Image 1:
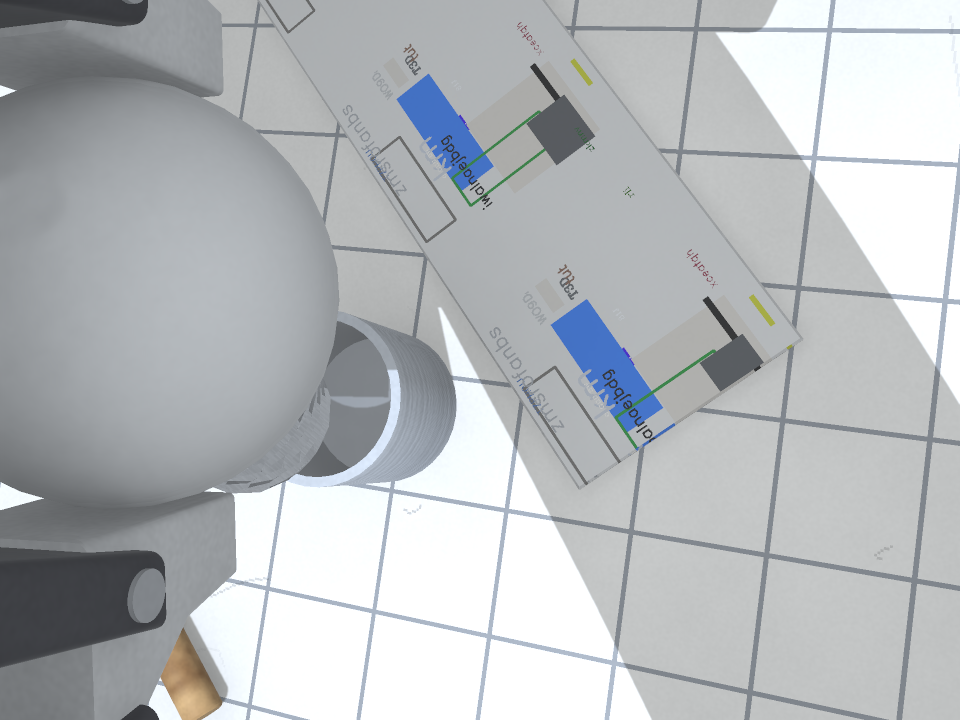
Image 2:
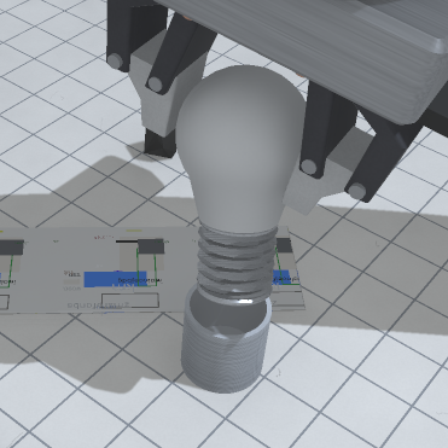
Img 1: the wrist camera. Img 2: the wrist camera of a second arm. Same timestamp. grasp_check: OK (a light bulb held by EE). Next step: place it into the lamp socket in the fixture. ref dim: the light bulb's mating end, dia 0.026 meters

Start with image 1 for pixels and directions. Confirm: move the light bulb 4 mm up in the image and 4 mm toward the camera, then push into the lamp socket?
Not yet. Tilt the light bulb's tail end 12° down in the image and 16° away from the camera, pivoting on its leading end. Then make that move, and push it straight in.
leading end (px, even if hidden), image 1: [251, 413]
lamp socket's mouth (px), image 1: [317, 397]
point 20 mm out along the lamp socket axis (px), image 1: [256, 389]
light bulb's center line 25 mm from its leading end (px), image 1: [206, 370]
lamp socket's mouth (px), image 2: [228, 305]
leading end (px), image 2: [234, 289]
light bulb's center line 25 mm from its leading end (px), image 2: [238, 220]
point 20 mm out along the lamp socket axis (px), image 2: [233, 264]
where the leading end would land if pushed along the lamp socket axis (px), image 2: [230, 317]
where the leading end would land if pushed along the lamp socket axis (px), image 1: [293, 416]

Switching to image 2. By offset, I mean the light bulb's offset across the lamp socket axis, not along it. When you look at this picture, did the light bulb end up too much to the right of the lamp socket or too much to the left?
right
